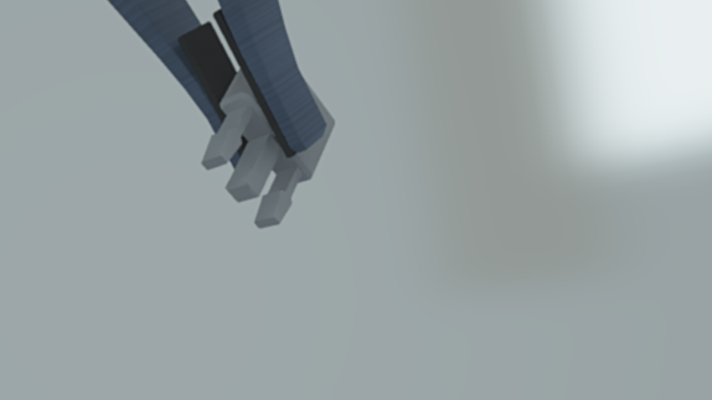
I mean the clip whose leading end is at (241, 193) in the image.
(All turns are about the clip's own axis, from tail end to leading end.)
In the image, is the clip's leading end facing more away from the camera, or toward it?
toward
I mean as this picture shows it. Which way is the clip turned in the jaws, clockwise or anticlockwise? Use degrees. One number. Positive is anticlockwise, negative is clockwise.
-4
